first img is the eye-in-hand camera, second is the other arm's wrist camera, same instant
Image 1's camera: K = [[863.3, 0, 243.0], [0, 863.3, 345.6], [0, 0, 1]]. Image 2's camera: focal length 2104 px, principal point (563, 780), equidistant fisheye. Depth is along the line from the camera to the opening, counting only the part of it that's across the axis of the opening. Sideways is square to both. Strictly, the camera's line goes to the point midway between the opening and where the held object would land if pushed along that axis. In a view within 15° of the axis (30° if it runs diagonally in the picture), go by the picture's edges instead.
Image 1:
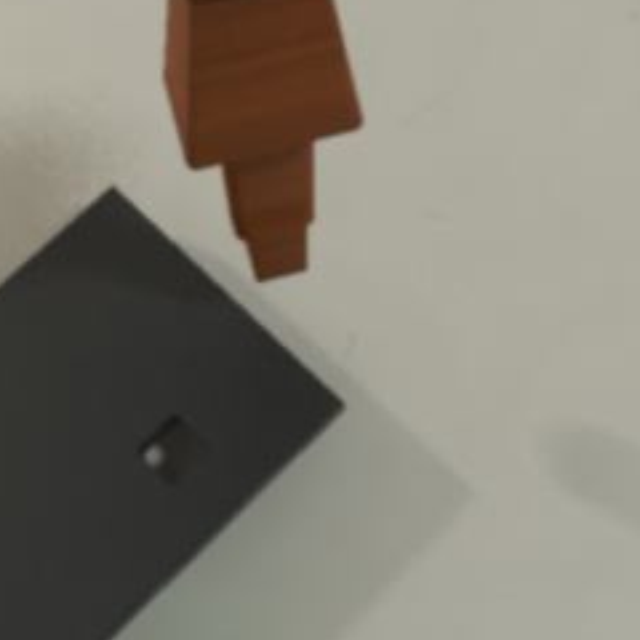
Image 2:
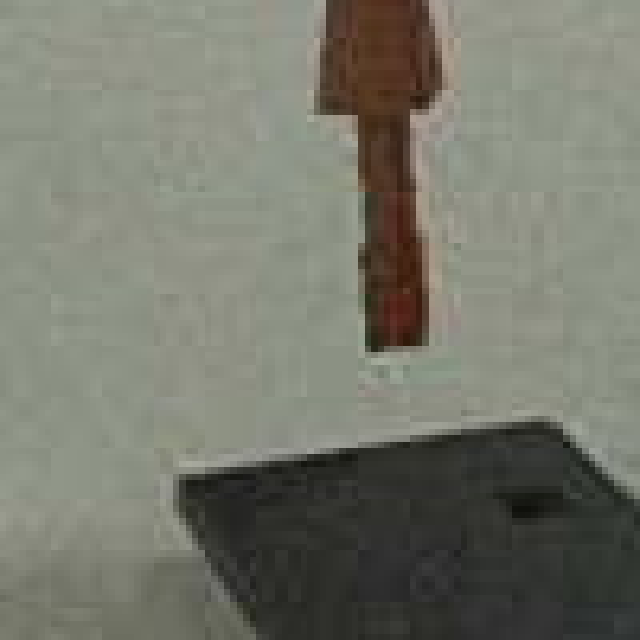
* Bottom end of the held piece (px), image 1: (276, 255)
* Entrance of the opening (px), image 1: (172, 449)
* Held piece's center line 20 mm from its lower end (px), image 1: (267, 165)
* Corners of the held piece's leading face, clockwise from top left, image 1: (243, 239), (295, 226), (309, 271), (256, 285)
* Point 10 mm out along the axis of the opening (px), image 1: (158, 434)
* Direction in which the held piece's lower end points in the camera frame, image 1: [0.08, 0.41, 0.91]
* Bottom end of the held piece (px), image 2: (398, 340)
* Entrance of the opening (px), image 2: (534, 502)
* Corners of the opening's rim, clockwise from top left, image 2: (492, 493), (549, 484), (576, 511), (518, 521)
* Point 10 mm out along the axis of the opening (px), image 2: (538, 425)
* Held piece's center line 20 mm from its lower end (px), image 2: (388, 186)
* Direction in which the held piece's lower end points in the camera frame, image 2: [0.03, 0.85, 0.52]
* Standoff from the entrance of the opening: 10.5 mm
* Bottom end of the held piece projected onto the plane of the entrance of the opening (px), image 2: (396, 417)
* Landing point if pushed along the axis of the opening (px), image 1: (281, 285)
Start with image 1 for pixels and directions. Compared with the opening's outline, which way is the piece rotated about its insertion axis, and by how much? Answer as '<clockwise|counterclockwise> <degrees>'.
clockwise 29.5
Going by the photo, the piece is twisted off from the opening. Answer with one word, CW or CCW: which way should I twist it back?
CCW
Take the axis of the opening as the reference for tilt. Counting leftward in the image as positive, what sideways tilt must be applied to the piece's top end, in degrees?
3.4°
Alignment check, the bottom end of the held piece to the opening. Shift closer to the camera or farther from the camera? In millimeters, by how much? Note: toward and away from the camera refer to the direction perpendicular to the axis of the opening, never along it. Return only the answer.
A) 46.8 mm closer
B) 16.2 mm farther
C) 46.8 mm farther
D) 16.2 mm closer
D
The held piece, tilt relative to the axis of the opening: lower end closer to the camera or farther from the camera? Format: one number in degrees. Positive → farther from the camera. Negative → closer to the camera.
-5.0
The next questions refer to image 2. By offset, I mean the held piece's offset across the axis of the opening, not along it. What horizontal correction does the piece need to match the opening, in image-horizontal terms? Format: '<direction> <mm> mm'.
right 17.2 mm
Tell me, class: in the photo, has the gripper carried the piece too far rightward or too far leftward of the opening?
It has carried it too far leftward.
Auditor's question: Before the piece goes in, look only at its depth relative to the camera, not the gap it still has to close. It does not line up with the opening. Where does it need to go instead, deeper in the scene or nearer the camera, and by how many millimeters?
Nearer the camera, 22.5 mm
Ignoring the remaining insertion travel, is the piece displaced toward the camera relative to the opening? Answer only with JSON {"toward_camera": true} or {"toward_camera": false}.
{"toward_camera": false}
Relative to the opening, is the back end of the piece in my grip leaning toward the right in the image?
No
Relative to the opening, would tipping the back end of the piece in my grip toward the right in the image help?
Yes
